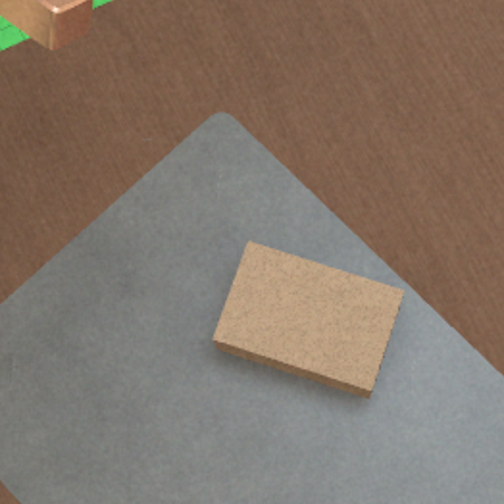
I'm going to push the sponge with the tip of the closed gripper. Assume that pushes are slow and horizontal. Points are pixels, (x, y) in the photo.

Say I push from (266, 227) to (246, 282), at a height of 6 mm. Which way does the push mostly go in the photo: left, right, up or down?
down

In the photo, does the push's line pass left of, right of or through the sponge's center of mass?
Left of it

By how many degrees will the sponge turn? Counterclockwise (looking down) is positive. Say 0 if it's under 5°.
19
